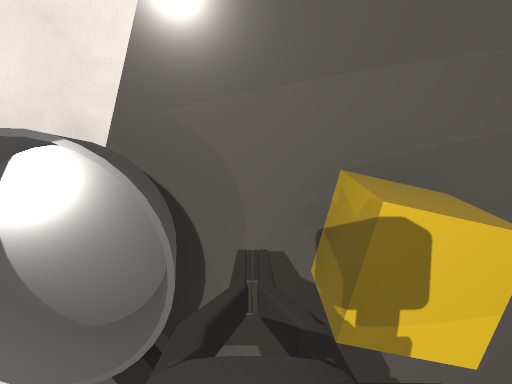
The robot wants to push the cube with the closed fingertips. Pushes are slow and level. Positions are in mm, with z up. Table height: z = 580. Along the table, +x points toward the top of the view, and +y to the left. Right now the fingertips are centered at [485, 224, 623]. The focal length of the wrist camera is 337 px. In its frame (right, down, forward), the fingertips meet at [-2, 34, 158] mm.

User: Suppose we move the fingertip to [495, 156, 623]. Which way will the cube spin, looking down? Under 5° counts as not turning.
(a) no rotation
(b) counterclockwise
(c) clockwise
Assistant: c
